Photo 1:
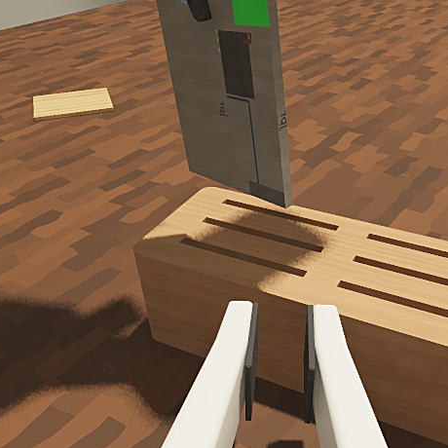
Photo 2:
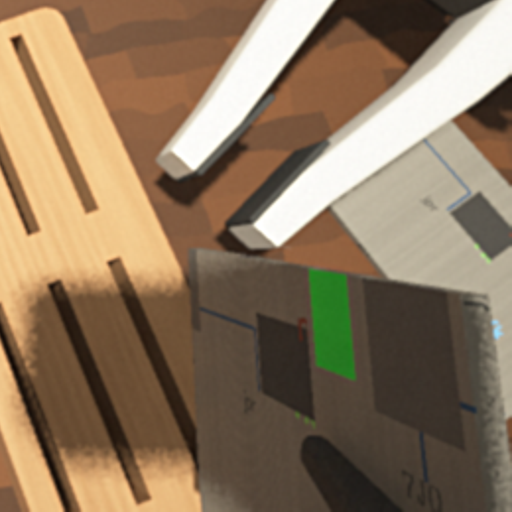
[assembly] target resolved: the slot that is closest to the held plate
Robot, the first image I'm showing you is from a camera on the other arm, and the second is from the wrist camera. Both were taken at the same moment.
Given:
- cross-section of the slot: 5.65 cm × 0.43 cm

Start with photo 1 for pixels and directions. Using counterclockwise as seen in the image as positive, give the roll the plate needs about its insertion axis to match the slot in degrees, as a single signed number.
22
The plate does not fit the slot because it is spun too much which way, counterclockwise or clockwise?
clockwise
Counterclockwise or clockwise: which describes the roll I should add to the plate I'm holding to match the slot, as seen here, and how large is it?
Counterclockwise, 22°.
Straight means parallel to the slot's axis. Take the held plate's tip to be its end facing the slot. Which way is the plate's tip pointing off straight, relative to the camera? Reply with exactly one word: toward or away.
toward
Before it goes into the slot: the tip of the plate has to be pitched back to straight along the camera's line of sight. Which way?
Away from the lens
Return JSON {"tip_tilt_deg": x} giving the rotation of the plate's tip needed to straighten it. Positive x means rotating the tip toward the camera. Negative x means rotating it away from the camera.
{"tip_tilt_deg": -5}
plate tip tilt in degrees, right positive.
4
